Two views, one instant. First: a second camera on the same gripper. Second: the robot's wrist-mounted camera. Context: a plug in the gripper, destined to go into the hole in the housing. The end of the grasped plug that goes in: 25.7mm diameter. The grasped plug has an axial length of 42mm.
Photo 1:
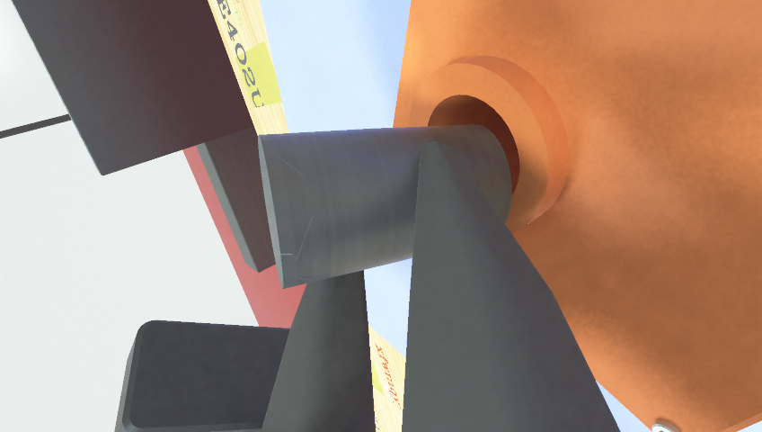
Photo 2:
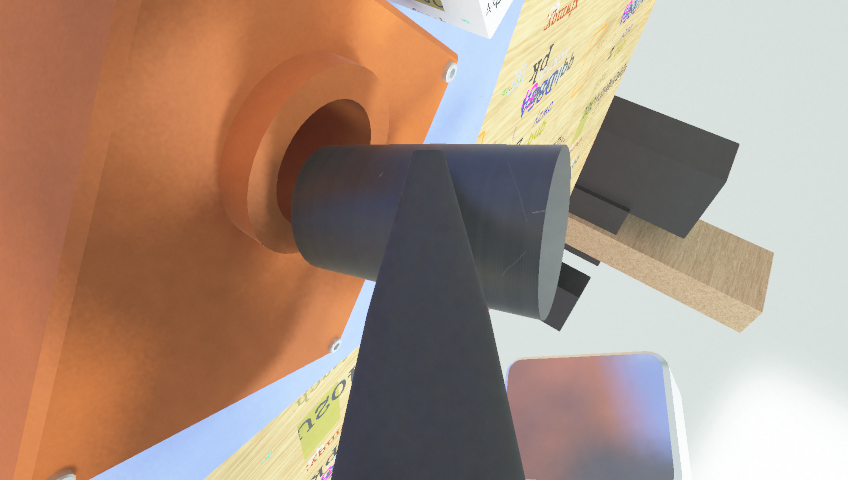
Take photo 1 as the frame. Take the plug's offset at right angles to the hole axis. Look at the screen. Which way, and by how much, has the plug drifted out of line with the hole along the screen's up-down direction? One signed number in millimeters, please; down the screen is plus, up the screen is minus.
+6.0 mm

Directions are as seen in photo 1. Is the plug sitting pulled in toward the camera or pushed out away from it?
Pulled in toward the camera, 3.2 mm.

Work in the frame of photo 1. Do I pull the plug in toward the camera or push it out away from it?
Push it out away from the camera, 3.2 mm.

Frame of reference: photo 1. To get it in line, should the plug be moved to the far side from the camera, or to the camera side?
To the far side from the camera, 3.2 mm.

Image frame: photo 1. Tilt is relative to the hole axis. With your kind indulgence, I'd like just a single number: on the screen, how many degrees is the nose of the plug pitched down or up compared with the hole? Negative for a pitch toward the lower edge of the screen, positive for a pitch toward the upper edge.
-18°

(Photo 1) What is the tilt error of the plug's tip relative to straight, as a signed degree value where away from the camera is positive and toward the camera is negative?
-11°

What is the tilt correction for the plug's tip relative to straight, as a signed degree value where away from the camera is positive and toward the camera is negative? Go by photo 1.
+11°

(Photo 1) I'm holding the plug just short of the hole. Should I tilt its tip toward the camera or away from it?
Away from the camera.
